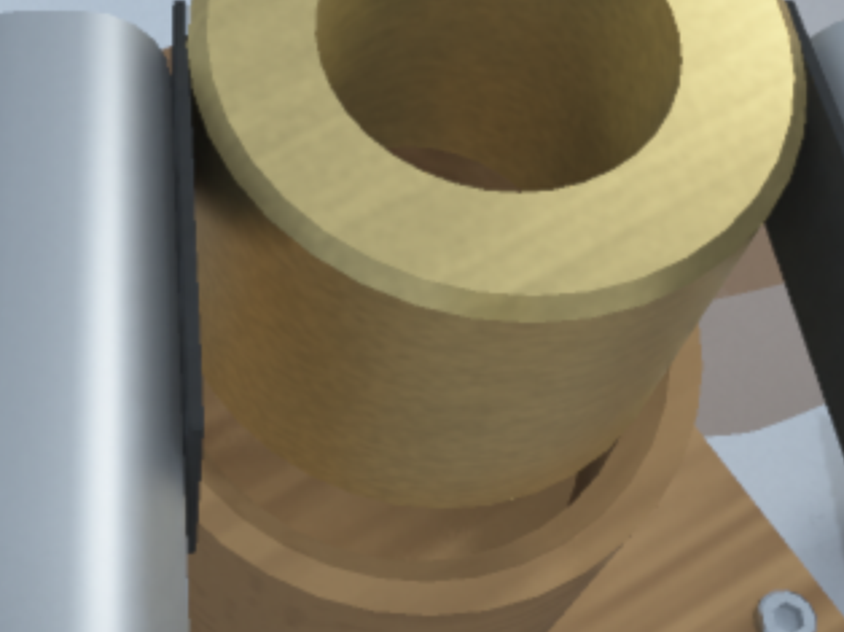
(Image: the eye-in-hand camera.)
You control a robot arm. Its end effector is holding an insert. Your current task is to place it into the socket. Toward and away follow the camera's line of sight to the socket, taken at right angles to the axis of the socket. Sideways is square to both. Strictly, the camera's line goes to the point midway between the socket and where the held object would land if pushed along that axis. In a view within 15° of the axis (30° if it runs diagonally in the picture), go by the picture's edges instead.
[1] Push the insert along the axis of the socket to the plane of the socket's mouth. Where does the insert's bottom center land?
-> (403, 319)

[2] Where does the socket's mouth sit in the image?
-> (403, 320)

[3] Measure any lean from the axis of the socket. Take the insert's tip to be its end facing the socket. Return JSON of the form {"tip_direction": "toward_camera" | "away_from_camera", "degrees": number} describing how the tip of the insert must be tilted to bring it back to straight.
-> {"tip_direction": "away_from_camera", "degrees": 2}

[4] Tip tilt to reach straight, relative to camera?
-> 2° away from the camera.

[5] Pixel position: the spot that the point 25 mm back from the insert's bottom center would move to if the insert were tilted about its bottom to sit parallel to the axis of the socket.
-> (489, 76)

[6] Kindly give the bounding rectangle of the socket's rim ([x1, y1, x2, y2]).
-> [169, 118, 641, 549]

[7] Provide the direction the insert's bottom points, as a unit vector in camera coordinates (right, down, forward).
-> [0.00, 0.51, 0.86]

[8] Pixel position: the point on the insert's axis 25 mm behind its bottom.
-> (488, 62)

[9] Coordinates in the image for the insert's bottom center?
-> (420, 271)

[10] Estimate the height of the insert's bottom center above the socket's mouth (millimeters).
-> 8.0 mm

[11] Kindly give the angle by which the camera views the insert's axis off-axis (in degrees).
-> 29°

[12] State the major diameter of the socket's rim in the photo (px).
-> 480 px

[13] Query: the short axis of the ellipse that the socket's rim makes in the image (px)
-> 426 px
